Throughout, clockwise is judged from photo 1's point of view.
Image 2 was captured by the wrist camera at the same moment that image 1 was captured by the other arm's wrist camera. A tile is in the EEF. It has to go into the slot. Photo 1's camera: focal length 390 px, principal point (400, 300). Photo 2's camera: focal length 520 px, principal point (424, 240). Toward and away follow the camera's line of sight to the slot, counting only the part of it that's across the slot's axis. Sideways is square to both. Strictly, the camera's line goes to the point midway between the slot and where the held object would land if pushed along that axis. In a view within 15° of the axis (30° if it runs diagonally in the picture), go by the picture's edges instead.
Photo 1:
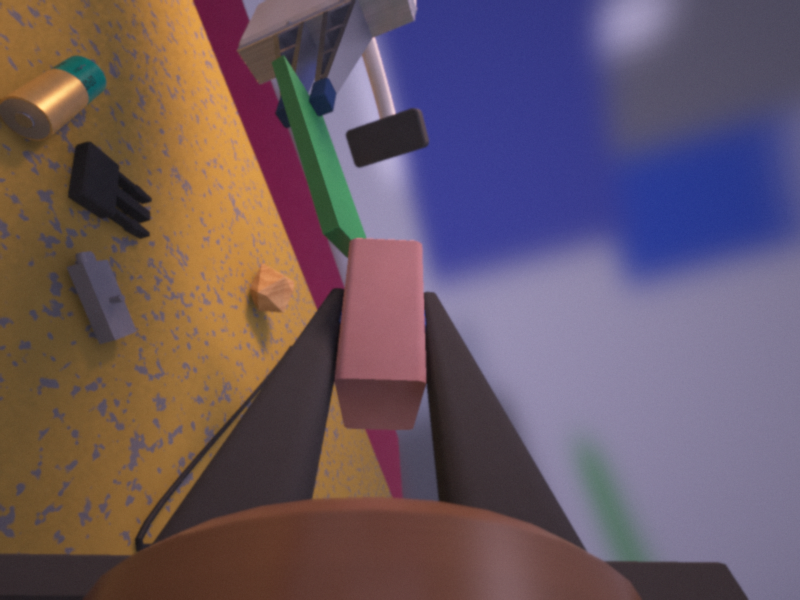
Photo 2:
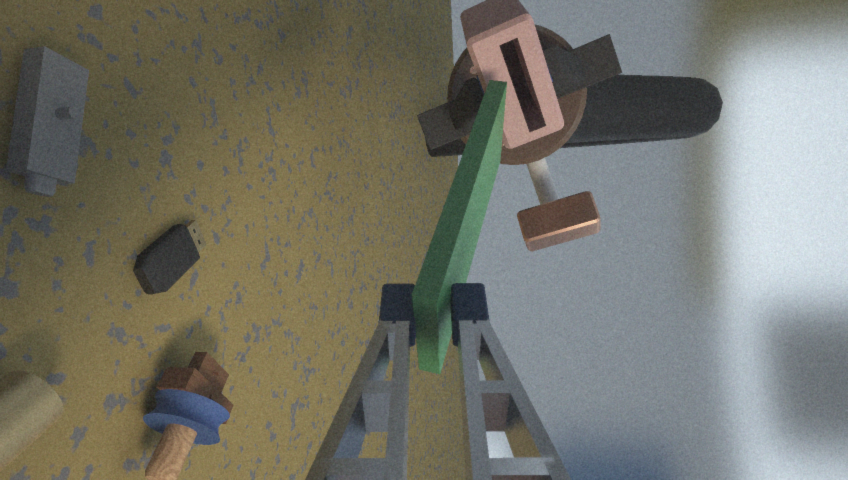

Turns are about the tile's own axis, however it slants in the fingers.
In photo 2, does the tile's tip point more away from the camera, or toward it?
away
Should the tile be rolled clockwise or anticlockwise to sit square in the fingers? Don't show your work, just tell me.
anticlockwise
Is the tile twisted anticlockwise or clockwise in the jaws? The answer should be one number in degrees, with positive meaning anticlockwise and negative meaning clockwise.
-2
